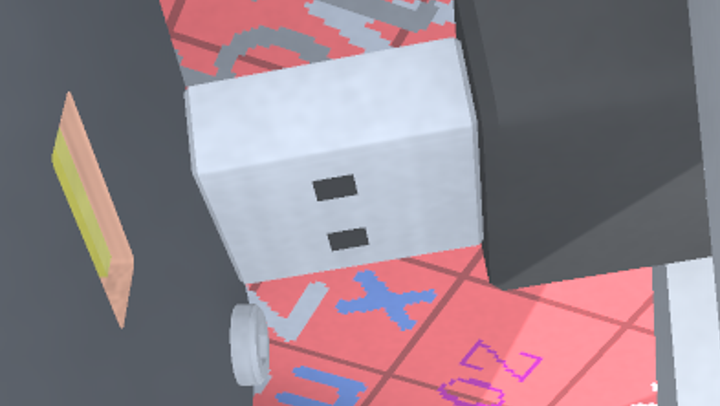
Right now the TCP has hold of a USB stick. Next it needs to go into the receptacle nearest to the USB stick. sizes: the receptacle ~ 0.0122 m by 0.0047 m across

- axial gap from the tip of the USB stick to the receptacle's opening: 6 mm
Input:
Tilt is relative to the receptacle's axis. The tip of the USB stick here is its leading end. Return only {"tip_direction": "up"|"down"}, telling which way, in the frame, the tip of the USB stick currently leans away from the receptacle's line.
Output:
{"tip_direction": "down"}
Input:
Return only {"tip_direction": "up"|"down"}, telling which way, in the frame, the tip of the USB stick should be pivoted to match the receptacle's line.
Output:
{"tip_direction": "up"}
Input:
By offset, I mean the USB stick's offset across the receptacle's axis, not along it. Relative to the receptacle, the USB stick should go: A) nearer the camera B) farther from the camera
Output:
B
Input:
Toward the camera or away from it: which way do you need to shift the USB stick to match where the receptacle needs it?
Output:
Away
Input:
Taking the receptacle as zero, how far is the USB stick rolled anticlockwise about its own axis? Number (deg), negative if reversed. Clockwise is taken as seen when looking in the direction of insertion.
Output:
+17
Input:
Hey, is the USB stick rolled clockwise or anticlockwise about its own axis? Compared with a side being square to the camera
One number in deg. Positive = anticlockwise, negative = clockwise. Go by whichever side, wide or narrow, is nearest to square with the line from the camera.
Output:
-29
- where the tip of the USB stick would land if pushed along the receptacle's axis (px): [88, 202]
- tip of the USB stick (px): [213, 192]
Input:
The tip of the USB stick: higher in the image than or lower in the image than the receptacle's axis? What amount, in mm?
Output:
1 mm higher
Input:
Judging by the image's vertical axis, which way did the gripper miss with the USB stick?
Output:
Up
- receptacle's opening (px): [96, 215]
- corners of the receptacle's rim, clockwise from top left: [68, 87], [134, 260], [122, 332], [50, 160]
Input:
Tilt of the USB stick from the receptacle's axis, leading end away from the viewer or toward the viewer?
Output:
toward
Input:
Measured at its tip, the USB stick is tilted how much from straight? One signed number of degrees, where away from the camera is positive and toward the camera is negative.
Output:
-5°
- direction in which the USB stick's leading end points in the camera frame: [-0.98, 0.17, 0.12]
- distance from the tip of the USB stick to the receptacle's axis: 1 mm
